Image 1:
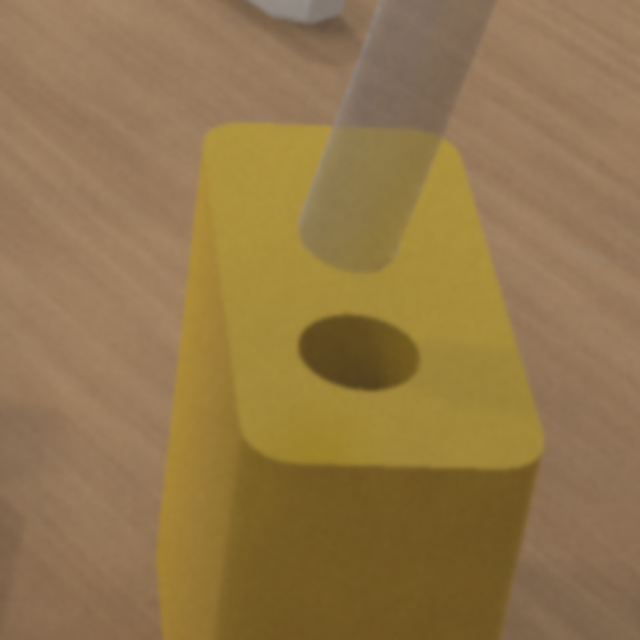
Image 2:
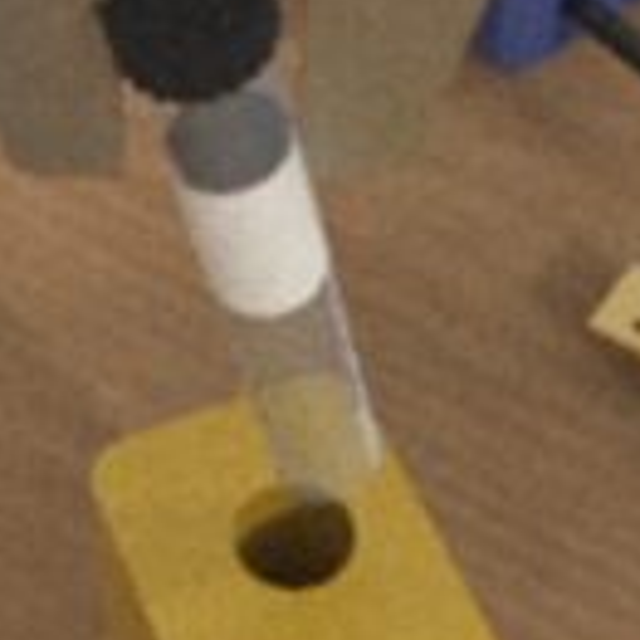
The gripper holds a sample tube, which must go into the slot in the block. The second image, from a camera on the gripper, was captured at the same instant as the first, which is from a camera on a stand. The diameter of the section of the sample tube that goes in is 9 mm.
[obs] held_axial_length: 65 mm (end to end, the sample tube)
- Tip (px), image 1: (343, 246)
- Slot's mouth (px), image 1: (359, 351)
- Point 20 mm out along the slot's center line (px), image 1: (389, 168)
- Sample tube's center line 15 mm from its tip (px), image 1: (398, 104)
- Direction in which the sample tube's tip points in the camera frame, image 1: [-0.28, 0.83, 0.48]
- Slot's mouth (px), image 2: (293, 535)
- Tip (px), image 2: (327, 460)
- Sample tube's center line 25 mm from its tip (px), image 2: (281, 311)
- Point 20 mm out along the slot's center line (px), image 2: (296, 410)
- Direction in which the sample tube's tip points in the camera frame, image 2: [0.17, 0.53, 0.83]
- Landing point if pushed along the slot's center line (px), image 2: (324, 529)
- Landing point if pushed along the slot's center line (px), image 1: (327, 347)
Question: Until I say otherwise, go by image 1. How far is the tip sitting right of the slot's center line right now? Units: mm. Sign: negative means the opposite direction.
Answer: -2.8
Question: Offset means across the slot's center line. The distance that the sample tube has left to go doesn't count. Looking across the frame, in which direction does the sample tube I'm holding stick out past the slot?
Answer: To the left.
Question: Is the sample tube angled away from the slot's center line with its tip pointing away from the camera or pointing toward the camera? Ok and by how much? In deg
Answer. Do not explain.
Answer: 3.7° toward
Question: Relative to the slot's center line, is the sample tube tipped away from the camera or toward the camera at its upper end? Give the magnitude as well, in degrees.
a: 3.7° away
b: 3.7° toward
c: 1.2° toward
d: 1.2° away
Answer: a
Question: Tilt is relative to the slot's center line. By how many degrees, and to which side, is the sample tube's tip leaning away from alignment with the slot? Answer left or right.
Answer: 10.4 degrees, left
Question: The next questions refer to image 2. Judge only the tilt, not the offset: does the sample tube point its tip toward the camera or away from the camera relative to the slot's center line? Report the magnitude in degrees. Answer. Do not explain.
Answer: 5.9° away
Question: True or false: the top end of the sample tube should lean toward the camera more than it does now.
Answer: False
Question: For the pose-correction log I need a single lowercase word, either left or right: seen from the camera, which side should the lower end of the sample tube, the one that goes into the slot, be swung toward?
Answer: left
